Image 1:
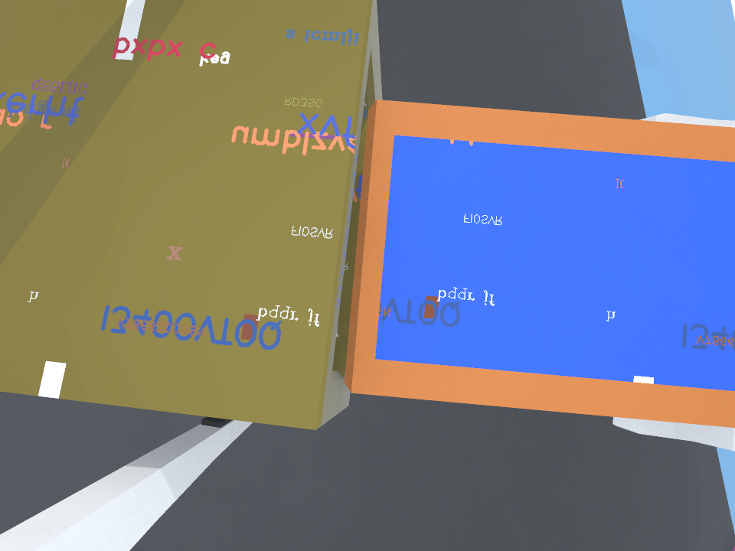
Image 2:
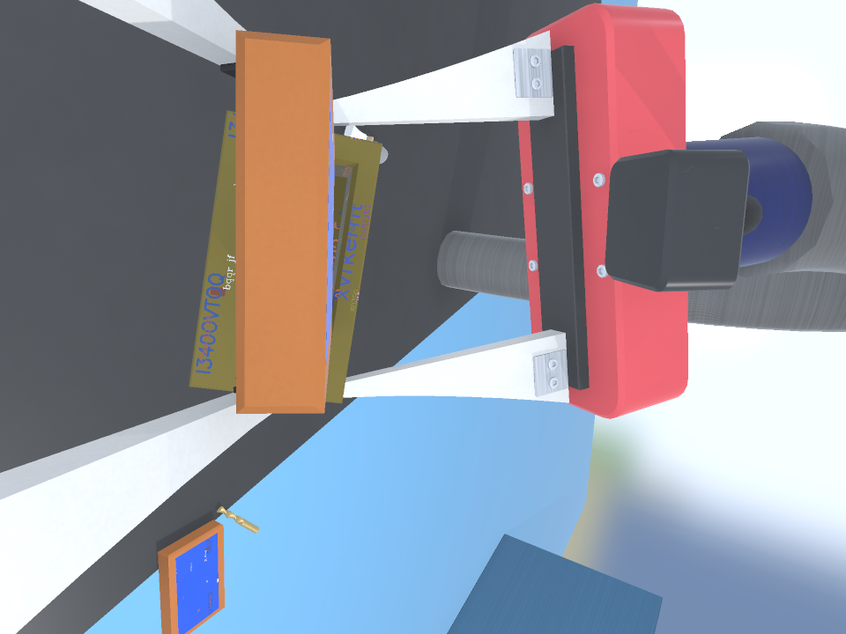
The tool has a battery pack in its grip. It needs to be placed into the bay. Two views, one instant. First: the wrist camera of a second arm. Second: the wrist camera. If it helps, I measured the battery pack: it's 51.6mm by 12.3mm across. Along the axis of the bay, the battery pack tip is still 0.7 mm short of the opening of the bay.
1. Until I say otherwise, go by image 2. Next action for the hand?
Swing the battery pack's tail end 3° right, pivoting on its tip. Turn it 8° clockwise, as seen from its tail end. Move the battery pack 5.0 mm toward the bottom of the picture. Then guide it straight in.

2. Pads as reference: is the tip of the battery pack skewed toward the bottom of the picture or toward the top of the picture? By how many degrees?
0°

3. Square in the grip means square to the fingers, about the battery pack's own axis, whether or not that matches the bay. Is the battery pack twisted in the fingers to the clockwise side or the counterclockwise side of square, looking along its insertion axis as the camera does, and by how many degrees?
the clockwise side, 2 degrees

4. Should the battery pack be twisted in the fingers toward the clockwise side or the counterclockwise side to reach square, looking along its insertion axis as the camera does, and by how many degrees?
the counterclockwise side, 2 degrees

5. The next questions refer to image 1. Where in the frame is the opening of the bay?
[356, 221]

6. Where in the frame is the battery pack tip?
[357, 247]

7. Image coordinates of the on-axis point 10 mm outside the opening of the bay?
[409, 225]

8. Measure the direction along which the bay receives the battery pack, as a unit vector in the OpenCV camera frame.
[-0.99, -0.10, 0.08]

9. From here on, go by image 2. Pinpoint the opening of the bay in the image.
[307, 260]

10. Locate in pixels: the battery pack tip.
[311, 242]

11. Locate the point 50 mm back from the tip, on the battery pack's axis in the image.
[298, 237]

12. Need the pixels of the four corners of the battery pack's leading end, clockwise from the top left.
[294, 153], [329, 155], [326, 328], [293, 328]

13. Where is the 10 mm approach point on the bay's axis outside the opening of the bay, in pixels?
[308, 260]

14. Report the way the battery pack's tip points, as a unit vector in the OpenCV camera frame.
[-0.15, -0.11, 0.98]

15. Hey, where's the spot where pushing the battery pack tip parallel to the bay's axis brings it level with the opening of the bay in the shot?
[311, 242]

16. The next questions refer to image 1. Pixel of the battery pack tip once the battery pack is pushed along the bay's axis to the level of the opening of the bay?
[353, 246]
